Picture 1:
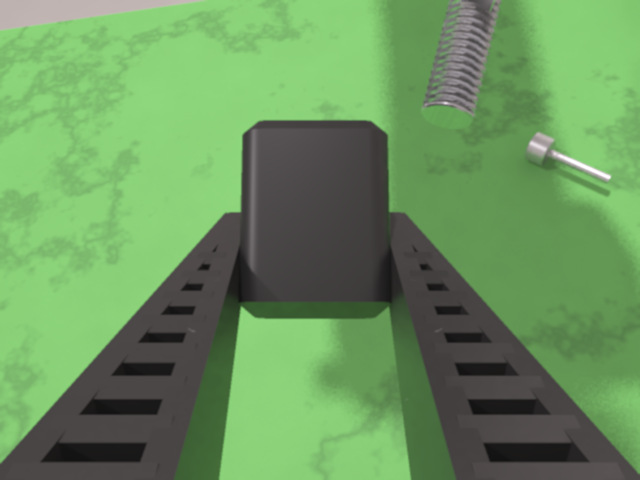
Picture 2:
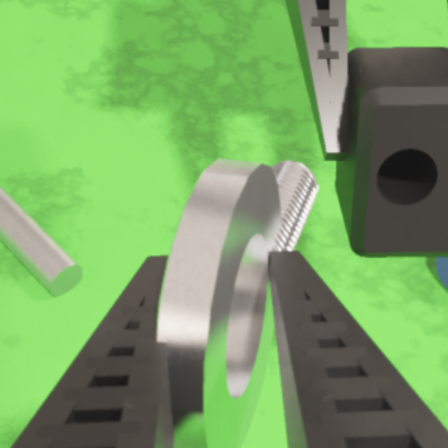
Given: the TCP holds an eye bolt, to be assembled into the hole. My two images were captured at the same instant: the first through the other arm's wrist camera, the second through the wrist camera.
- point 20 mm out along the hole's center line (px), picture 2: (429, 226)
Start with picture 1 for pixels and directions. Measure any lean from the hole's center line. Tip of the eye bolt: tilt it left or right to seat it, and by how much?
Right by 15.0°
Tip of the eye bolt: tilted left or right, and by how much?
Left by 15.0°
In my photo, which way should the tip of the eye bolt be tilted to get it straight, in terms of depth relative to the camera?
Away from the camera
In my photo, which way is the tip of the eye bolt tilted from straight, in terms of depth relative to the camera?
Toward the camera
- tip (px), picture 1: (446, 117)
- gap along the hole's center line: 5.6 mm
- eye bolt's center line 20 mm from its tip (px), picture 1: (469, 23)
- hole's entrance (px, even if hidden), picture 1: (329, 148)
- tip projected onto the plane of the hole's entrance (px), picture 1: (447, 146)
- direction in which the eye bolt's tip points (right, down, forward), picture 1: [-0.26, 0.94, -0.21]
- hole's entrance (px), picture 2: (407, 177)
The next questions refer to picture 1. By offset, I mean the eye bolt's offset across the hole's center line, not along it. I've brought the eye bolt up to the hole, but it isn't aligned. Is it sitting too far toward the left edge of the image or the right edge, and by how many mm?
The right edge, 21.6 mm
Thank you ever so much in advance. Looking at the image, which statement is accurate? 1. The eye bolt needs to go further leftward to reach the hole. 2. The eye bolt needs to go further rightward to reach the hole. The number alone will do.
1
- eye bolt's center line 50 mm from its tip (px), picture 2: (208, 350)
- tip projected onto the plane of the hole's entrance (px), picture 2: (289, 173)
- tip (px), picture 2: (291, 185)
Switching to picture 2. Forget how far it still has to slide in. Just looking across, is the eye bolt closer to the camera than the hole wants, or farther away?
closer
